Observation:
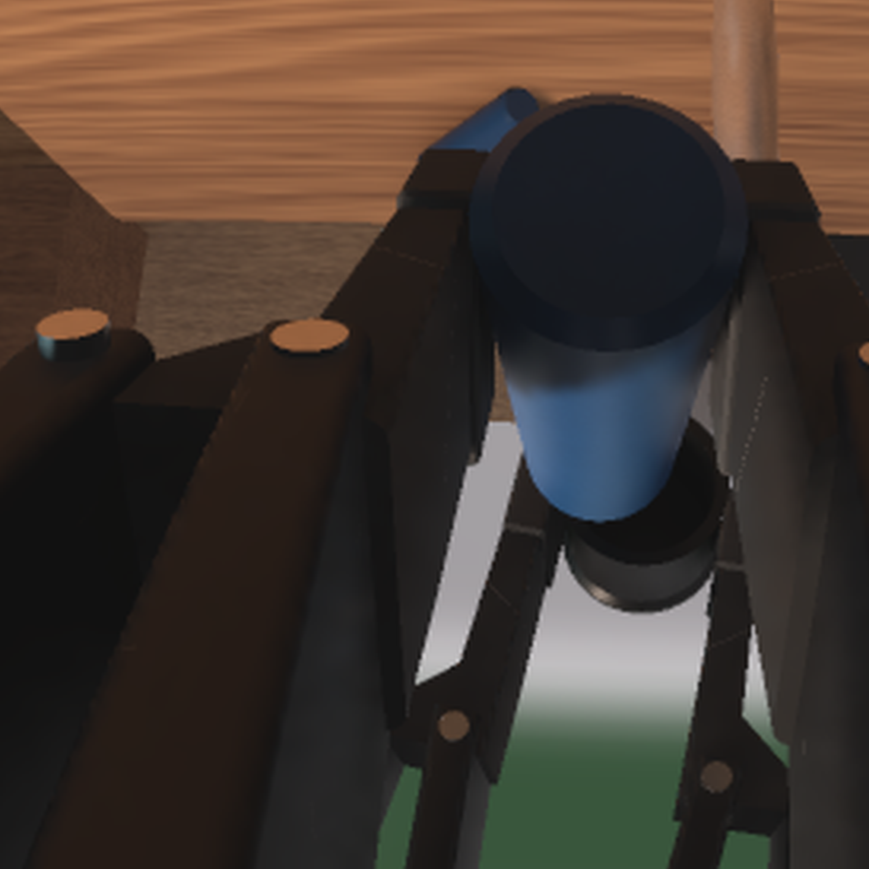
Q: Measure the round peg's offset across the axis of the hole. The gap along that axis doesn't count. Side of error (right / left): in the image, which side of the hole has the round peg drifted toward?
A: Left
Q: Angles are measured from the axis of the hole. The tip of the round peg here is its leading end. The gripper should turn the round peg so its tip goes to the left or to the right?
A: So the tip goes to the right.
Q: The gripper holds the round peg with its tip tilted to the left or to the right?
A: The tip is tilted to the left.
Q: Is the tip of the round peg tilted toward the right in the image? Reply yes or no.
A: no
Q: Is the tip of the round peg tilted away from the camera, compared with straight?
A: Yes
